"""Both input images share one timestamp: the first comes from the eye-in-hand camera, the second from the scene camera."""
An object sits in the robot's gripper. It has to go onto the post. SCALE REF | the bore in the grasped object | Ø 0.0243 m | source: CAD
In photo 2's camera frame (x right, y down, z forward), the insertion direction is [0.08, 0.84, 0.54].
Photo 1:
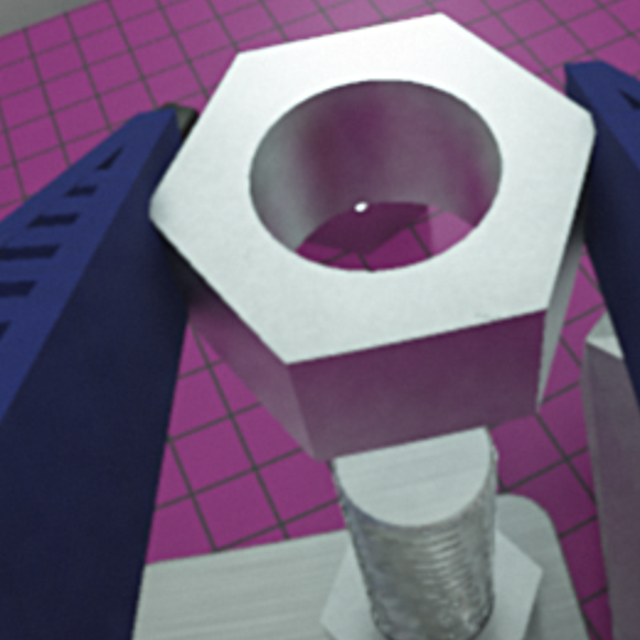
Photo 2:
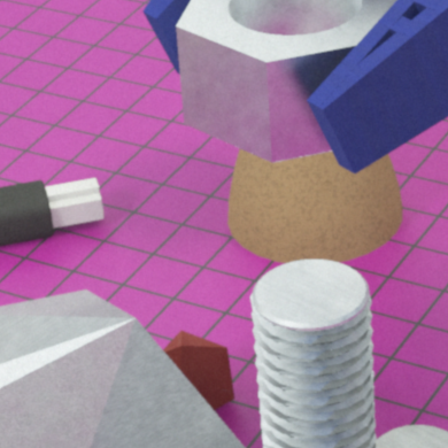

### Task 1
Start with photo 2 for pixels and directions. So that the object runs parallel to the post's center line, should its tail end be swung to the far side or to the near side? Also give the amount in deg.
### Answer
1.0° to the near side

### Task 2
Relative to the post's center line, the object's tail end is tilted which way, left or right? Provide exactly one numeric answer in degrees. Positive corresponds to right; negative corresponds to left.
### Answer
0.7

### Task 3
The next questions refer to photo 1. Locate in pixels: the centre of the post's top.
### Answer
[413, 456]

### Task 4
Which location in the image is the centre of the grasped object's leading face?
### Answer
[390, 287]

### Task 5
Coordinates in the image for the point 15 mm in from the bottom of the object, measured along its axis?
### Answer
[379, 202]

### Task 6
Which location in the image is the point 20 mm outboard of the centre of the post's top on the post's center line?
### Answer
[403, 388]

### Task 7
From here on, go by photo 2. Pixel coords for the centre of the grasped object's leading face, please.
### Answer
[299, 103]

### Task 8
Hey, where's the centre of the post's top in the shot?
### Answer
[310, 290]

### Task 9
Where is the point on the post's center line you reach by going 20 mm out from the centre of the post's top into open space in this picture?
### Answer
[305, 205]

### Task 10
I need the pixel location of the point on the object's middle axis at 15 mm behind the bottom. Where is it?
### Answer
[296, 31]

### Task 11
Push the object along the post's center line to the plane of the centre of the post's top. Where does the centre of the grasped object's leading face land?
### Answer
[310, 290]

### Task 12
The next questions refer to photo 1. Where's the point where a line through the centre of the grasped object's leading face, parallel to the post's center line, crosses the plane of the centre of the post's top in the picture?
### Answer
[413, 456]
